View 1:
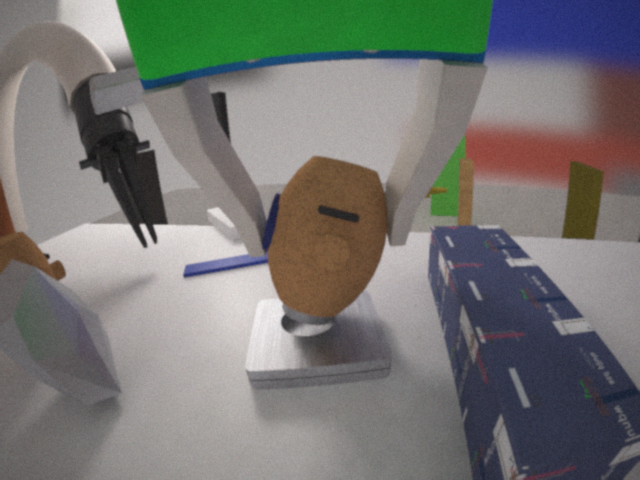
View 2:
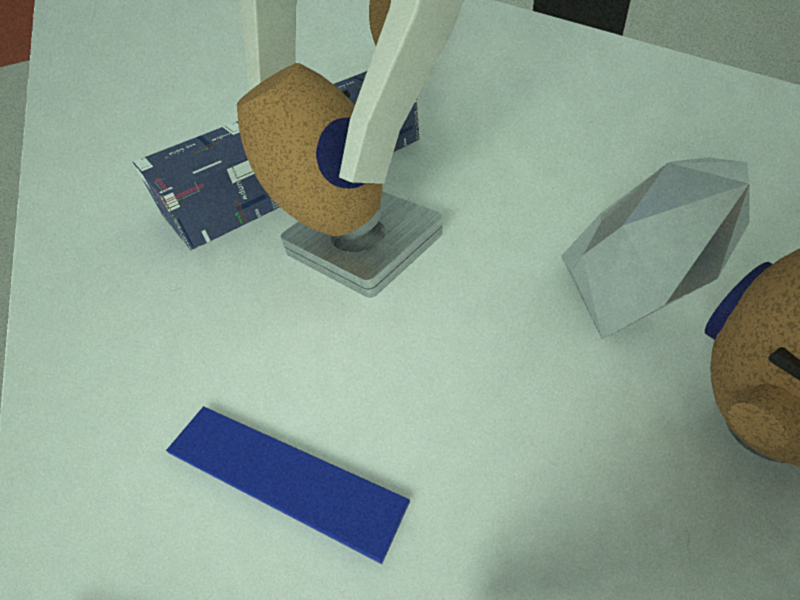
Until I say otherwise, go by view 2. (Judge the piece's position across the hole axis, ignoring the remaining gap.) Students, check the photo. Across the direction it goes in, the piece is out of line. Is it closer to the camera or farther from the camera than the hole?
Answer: Farther
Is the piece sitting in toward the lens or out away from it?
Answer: out
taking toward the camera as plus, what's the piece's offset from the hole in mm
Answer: -1 mm
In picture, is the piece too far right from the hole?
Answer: Yes
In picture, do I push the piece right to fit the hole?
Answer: No
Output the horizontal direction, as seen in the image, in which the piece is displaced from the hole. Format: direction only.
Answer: right
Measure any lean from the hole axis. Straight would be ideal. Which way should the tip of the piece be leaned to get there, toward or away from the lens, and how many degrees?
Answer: Away from the lens, 8°
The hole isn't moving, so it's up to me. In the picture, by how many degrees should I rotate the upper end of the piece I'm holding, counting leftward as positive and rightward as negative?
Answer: -20°
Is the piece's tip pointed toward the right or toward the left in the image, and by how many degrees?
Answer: Toward the right, 20°
